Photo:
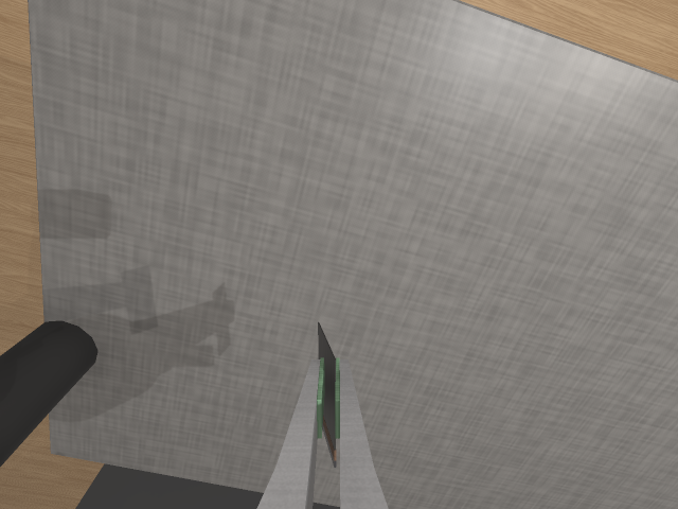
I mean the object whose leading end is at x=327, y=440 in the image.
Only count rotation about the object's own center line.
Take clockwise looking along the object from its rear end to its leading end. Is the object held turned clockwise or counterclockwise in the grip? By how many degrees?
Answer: 16° counterclockwise

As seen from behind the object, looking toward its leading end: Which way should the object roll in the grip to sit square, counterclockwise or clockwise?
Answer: Clockwise

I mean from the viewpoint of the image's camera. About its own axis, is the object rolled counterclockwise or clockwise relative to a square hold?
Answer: Counterclockwise
